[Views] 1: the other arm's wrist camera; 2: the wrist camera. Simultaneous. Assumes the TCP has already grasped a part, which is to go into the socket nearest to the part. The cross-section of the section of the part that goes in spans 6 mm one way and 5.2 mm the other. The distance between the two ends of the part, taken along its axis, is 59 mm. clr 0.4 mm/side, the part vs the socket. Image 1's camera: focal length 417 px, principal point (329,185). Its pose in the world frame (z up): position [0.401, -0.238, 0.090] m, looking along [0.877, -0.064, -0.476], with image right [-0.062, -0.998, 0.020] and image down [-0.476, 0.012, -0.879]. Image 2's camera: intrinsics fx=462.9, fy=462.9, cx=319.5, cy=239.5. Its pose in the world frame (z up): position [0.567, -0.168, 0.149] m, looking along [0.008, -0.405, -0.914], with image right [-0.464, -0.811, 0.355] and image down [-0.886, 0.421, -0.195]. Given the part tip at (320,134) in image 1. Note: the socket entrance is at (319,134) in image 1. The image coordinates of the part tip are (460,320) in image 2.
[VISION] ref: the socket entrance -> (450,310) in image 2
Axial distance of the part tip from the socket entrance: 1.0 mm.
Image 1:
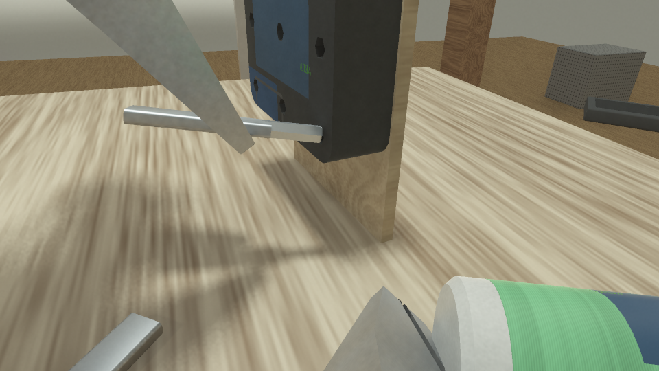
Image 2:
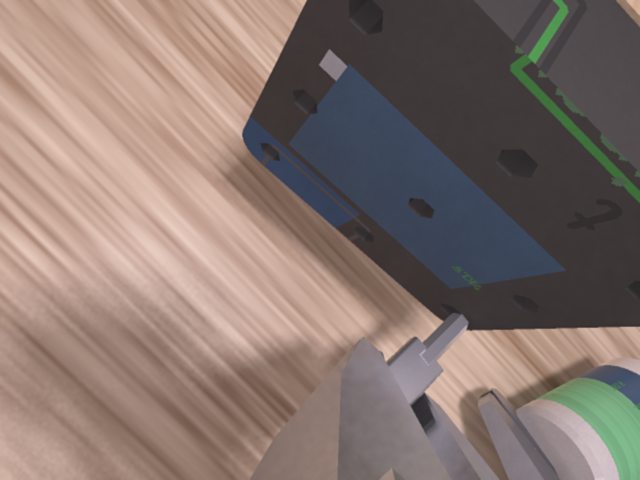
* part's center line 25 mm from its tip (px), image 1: (243,126)
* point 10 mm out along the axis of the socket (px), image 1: (291,139)
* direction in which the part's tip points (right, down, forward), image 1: [0.98, 0.08, 0.21]
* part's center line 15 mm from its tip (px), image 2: (429,351)
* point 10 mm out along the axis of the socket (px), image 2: (434,339)
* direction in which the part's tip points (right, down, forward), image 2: [0.71, -0.46, 0.53]
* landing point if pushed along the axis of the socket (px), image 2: (461,317)
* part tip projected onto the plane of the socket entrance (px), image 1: (323,134)

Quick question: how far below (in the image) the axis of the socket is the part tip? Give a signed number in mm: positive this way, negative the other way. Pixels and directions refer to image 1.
0.0

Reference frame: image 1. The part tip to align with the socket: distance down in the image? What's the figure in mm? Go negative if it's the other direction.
0.0

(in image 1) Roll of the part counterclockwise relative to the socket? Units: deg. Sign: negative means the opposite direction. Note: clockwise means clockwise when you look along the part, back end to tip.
10

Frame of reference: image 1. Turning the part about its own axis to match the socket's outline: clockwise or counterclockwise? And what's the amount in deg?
10° clockwise

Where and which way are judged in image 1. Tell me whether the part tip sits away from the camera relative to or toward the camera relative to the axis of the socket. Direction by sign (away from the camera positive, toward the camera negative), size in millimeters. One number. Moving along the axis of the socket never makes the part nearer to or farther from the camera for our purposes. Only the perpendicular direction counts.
-3.7

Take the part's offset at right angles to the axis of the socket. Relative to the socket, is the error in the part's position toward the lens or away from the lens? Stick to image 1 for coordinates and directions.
Toward the lens

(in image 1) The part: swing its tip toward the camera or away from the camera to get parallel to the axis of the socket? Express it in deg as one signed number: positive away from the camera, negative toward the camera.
14

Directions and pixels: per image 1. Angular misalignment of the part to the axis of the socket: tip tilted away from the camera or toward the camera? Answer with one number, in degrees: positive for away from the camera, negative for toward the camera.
-14
